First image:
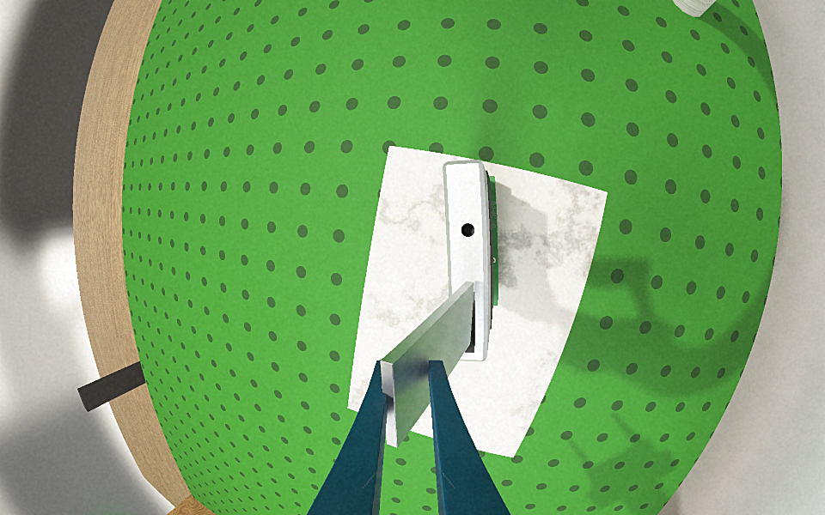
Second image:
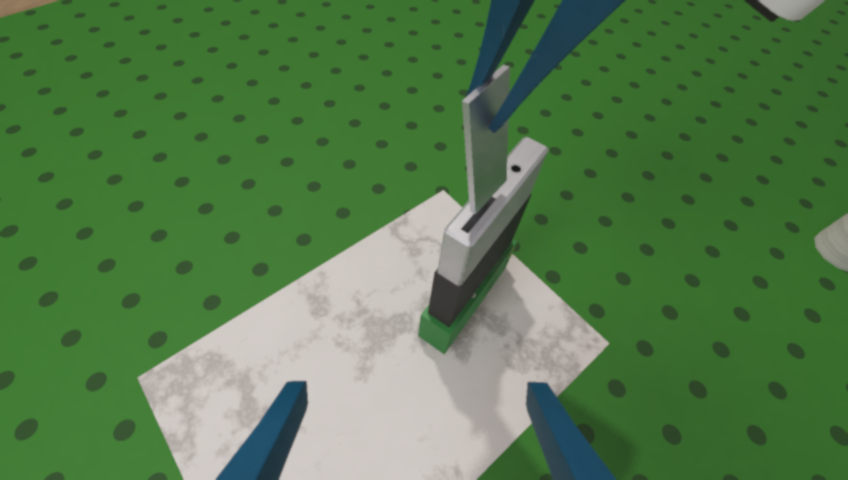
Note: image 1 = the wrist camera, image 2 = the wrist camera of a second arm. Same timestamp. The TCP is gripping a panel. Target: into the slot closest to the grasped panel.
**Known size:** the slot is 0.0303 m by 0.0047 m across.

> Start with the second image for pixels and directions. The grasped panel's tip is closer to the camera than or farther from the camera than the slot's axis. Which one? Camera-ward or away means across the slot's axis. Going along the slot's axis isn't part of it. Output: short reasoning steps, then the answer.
The second image: tip at (488, 196), slot at (478, 213)
The first image: tip at (468, 313), slot at (470, 323)
Let g be the gap along the axis, d the offset away from the second image's camera, and s the offset to the right in the second image
s ≈ 2.5 mm
In the second image it looks 10.4 mm out along the axis: 0.63 g + 0.77 d - 0.01 s = 10.4
In the first image it looks -3.9 mm out along the axis: 0.36 g - 0.78 d - 0.52 s = -3.9
Solving: g = 8.0 mm, d = 7.0 mm
Final answer: farther
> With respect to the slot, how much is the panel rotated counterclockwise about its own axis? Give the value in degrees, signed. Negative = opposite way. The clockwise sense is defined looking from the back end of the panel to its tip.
-4
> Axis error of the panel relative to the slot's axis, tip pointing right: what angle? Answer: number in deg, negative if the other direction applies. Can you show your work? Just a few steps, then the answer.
Tip at (488, 196)
50 mm back along its center line: (487, 118)
If it were straight, that would be at (510, 122)
The difference has a component of 23.2 px left
At about 2.28 px/mm, that's 23.2 / 2.28 = 10.2 mm
Its back end leans asin(10.2 / 50) = 12° that way, so its tip points right
Final answer: 12
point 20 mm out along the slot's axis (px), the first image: (465, 340)
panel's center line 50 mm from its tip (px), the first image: (418, 374)
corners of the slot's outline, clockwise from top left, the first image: (464, 291), (474, 291), (474, 353), (465, 352)
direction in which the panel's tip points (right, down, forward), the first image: [0.44, -0.21, 0.87]
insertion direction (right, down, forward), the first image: [0.27, -0.15, 0.95]
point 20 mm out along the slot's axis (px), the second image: (485, 189)
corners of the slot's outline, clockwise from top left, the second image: (489, 194), (496, 198), (467, 233), (460, 229)
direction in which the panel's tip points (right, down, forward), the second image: [0.14, 0.60, 0.78]
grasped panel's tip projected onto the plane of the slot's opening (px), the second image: (486, 205)
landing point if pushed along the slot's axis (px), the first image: (470, 307)
